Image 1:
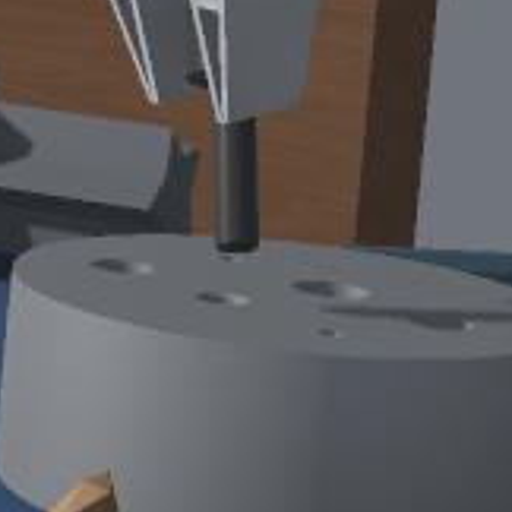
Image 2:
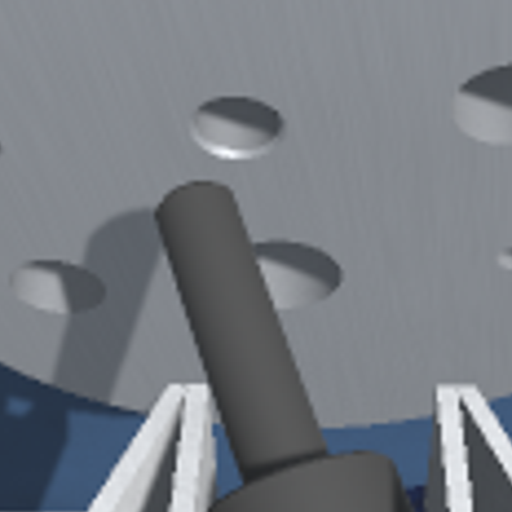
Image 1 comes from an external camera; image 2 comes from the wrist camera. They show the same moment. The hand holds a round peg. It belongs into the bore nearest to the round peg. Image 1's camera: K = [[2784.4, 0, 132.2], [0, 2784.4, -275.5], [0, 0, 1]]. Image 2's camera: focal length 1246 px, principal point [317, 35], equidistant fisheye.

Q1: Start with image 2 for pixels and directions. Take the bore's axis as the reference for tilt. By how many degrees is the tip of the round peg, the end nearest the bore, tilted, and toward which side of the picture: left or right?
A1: 20° to the left
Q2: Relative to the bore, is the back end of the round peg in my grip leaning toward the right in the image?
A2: Yes
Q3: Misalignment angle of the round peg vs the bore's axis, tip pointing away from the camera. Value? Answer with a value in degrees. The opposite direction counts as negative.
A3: -4
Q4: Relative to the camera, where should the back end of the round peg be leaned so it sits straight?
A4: Toward the camera
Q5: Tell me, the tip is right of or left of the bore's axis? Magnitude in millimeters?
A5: Left, 4.1 mm
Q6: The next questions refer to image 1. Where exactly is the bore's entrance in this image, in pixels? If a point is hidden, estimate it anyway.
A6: [222, 298]
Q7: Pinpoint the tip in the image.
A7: [237, 250]
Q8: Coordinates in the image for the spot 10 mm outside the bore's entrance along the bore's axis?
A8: [227, 245]
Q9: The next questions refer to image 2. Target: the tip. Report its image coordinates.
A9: [191, 199]
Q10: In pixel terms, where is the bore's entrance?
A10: [237, 128]
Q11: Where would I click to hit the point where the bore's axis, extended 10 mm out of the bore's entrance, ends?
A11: [232, 204]
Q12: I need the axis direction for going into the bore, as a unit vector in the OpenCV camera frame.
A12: [0.01, -0.72, 0.69]
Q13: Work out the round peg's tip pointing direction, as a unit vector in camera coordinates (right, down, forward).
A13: [-0.33, -0.75, 0.58]
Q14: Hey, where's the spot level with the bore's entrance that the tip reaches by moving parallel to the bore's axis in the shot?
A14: [198, 124]
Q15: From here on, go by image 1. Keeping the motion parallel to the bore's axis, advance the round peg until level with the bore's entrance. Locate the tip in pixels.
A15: [232, 303]
